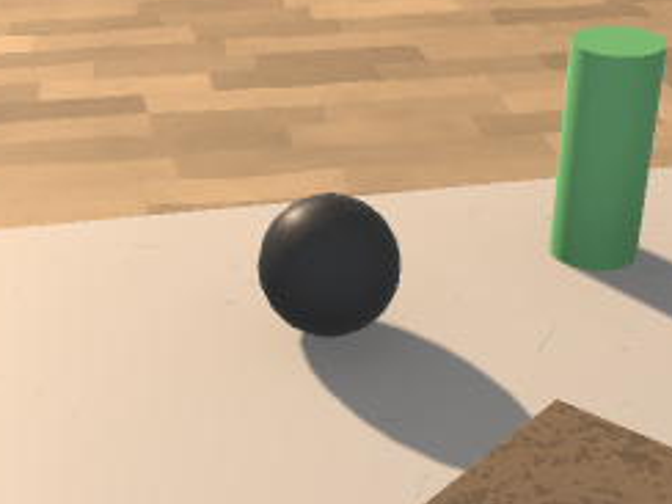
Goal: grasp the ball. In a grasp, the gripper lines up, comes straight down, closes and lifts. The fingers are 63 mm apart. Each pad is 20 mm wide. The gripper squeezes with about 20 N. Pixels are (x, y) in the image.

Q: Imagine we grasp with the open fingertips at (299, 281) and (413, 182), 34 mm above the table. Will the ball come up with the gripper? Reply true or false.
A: false
